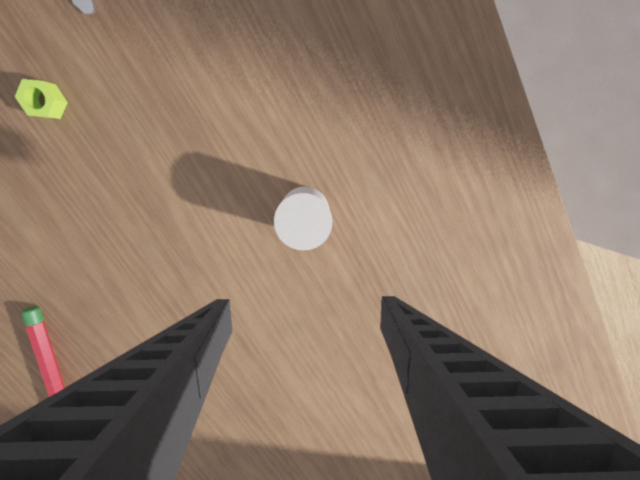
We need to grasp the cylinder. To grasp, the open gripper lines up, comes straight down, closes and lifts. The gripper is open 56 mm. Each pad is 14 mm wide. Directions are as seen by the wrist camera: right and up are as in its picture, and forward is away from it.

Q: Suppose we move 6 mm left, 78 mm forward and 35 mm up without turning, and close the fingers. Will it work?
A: Yes

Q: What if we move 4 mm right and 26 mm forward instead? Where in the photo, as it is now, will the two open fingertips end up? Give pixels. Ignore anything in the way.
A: [256, 301] and [378, 299]

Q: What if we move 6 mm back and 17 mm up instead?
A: [226, 272] and [383, 269]

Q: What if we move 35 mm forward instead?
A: [251, 298] and [366, 295]

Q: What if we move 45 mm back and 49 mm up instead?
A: [176, 147] and [417, 145]
